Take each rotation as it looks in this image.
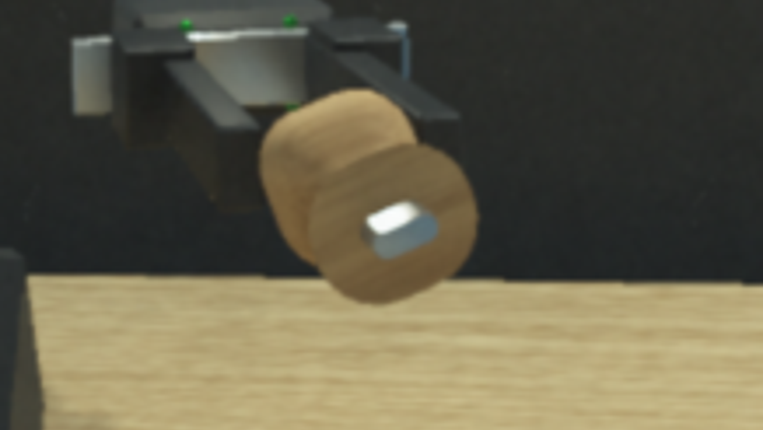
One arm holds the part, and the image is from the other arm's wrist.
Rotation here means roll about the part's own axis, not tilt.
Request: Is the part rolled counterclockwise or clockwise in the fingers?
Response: counterclockwise
